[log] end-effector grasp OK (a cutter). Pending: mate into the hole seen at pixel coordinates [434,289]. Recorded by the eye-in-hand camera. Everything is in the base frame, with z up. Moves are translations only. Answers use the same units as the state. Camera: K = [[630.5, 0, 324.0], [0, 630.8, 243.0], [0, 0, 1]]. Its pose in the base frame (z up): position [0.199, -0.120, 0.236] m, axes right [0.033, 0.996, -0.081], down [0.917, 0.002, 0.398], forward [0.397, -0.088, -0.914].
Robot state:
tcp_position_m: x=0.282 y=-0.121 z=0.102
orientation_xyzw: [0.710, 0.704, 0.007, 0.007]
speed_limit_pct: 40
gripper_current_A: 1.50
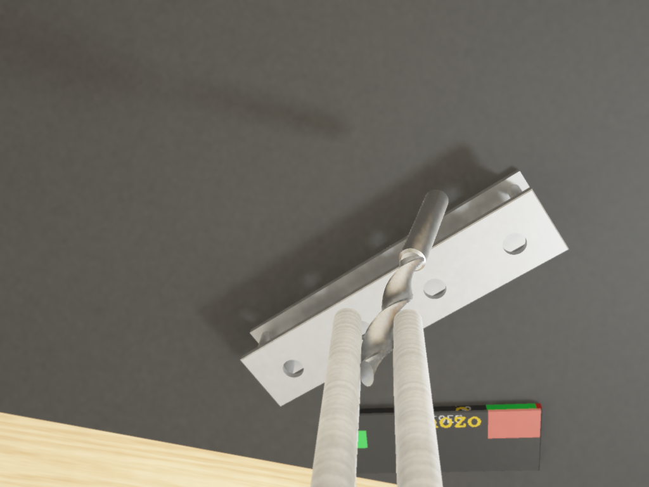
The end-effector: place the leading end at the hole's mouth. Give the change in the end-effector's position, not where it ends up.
x=0.040 y=0.002 z=-0.012
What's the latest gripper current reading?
1.50 A
